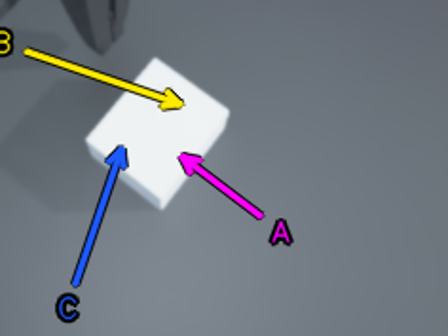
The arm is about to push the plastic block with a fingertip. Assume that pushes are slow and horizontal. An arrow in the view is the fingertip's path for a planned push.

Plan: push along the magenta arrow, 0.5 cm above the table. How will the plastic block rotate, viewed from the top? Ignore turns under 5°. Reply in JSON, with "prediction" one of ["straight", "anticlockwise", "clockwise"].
{"prediction": "straight"}

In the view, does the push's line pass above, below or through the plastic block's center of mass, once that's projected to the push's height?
Through it

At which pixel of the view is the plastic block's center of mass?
[158, 134]

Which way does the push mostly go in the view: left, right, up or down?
left
